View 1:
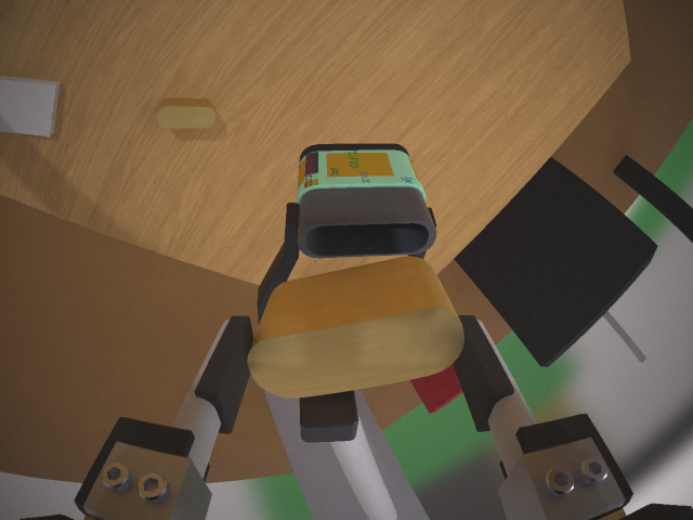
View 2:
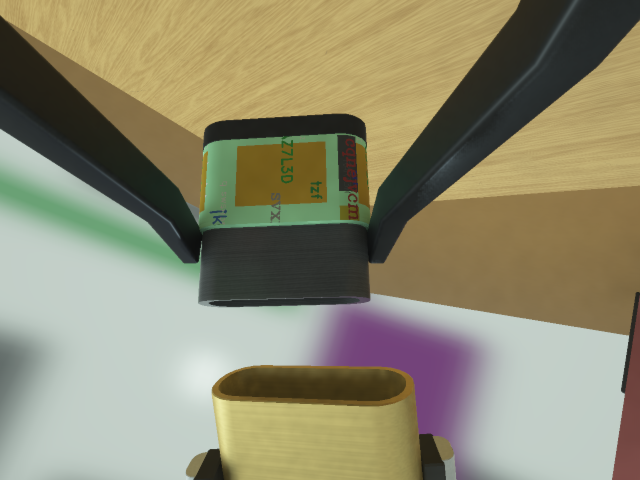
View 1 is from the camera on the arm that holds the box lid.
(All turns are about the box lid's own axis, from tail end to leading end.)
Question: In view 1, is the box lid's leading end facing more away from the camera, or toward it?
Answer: away

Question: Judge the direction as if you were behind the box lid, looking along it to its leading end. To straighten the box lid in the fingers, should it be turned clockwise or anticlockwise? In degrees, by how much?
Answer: clockwise, 13 degrees

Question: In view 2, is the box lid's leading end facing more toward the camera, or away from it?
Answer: toward

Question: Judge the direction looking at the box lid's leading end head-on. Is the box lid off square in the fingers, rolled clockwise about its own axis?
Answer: yes

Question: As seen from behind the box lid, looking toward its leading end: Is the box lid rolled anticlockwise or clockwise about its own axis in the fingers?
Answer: anticlockwise
